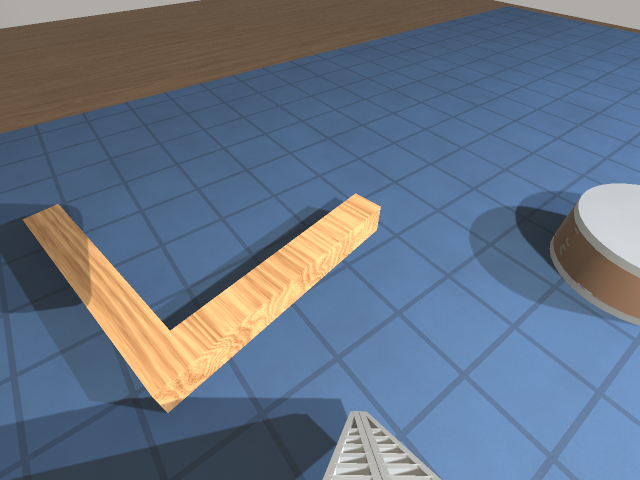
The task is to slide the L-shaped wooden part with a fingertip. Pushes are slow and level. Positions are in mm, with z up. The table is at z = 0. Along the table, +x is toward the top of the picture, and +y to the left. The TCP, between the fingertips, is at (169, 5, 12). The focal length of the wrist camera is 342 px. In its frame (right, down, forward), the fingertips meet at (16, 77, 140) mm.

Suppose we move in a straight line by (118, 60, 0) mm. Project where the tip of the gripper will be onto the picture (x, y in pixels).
(252, 228)

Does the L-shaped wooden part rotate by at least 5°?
Yes.

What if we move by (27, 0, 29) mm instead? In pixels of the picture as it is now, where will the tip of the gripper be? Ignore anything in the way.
(359, 331)
